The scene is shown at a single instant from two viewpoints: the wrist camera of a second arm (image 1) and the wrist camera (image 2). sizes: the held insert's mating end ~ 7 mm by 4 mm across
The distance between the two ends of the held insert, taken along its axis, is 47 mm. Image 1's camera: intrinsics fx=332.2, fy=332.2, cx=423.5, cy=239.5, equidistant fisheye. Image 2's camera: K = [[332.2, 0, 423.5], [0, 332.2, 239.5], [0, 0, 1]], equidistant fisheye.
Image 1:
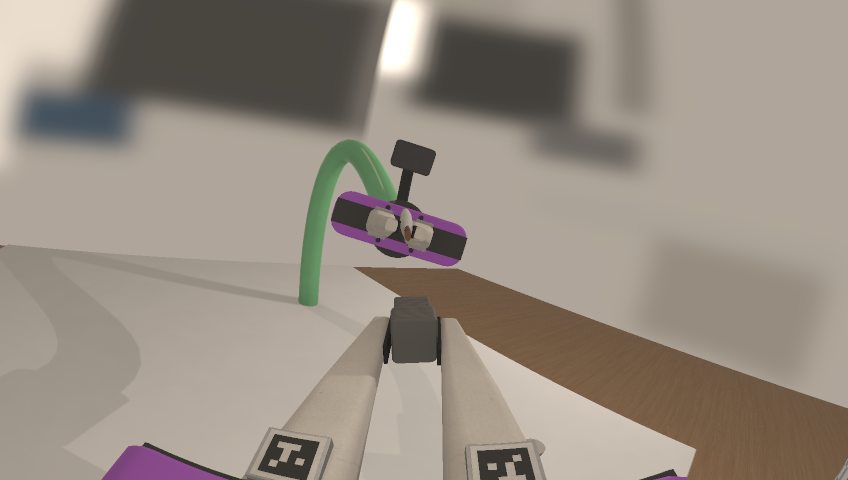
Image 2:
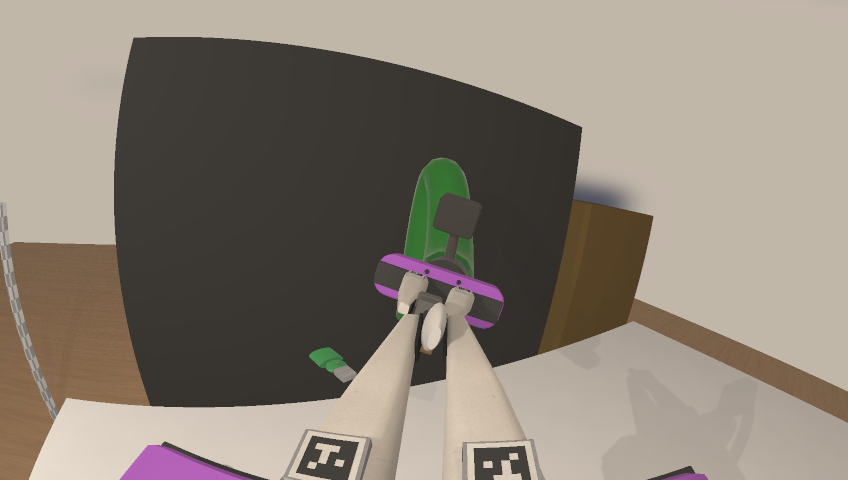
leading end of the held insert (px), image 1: [407, 235]
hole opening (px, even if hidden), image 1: [411, 314]
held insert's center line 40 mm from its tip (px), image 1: [405, 219]
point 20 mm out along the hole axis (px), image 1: [409, 295]
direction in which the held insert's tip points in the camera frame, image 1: [0.09, 0.32, -0.94]
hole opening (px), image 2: [425, 315]
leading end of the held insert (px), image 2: [433, 311]
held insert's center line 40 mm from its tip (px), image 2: [434, 333]
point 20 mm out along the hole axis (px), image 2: [425, 323]
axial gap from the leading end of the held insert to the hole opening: 63 mm
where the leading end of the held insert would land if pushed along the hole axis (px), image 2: [433, 287]
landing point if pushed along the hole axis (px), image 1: [413, 273]

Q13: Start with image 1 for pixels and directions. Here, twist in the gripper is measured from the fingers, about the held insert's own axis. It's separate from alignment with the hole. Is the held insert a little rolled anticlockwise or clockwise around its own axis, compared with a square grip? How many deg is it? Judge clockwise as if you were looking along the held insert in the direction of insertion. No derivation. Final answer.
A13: clockwise, 20 deg

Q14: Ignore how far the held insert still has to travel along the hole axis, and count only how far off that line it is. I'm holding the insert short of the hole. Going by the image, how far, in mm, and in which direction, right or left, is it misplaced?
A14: 3 mm, right

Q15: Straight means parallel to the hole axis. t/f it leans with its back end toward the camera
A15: true

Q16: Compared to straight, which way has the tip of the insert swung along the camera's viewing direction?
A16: Away from the camera

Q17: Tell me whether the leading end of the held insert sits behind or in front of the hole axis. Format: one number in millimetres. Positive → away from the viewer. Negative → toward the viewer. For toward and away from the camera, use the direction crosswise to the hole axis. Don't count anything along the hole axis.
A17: -21

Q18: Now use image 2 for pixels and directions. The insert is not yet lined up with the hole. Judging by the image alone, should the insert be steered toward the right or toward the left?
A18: Toward the left

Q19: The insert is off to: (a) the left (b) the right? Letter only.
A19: b
